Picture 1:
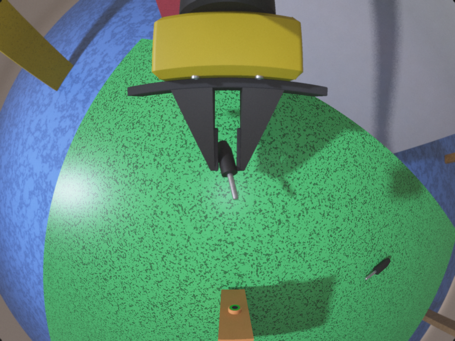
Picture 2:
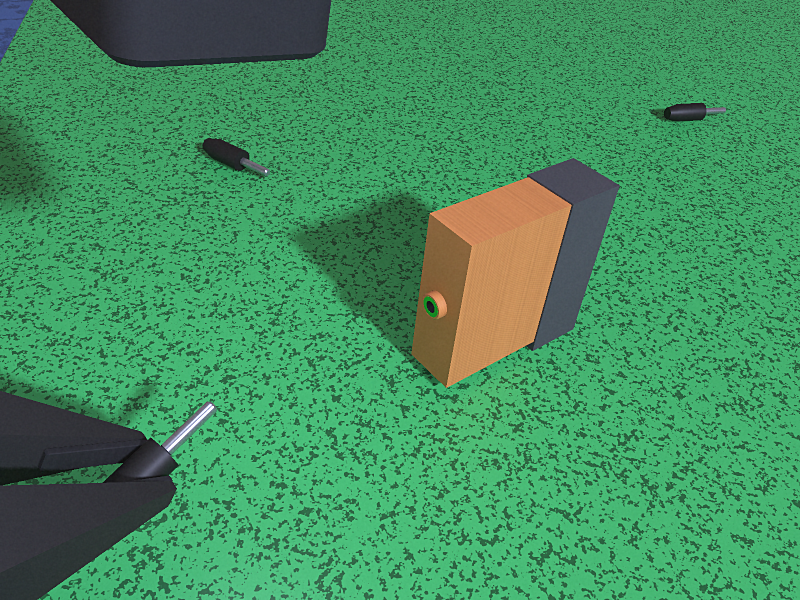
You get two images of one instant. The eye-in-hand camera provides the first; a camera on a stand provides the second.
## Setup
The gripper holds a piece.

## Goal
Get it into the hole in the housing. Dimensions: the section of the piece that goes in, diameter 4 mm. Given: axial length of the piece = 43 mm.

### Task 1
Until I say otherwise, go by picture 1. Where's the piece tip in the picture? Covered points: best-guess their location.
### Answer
[236, 199]
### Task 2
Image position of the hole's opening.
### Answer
[234, 307]
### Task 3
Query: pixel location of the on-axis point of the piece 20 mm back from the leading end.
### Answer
[229, 171]
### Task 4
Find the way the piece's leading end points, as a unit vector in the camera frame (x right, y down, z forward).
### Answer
[0.21, 0.89, -0.40]
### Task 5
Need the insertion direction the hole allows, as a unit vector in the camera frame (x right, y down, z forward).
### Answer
[0.00, 0.99, -0.13]
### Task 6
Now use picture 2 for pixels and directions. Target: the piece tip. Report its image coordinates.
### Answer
[213, 404]
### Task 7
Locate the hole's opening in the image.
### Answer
[430, 306]
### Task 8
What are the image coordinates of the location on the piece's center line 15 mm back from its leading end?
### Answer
[173, 443]
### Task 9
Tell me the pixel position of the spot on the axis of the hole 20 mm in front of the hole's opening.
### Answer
[383, 328]
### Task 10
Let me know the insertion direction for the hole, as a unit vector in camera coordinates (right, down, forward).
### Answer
[0.79, -0.34, 0.50]
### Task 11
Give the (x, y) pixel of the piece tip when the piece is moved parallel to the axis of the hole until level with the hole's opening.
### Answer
[430, 306]
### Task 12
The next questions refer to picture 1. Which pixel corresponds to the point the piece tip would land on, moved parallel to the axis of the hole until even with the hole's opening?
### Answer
[234, 307]
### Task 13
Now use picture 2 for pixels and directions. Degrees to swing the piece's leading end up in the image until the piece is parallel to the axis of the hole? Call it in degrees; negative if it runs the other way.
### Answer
-20
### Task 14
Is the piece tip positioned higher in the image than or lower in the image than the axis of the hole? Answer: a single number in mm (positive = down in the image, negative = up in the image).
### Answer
0
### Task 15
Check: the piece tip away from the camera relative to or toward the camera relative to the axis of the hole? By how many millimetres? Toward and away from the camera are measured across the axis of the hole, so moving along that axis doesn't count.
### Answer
0 mm
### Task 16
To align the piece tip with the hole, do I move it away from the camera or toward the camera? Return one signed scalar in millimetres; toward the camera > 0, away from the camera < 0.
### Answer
0
